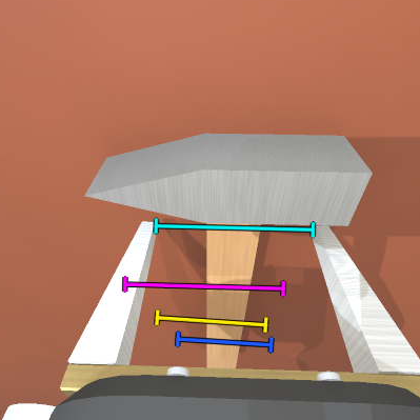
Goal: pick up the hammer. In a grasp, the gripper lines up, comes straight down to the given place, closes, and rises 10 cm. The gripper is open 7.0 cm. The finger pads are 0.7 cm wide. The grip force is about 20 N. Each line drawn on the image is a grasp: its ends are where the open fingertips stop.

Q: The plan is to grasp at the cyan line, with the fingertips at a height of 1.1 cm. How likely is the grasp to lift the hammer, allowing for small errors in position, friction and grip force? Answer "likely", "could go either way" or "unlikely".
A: likely
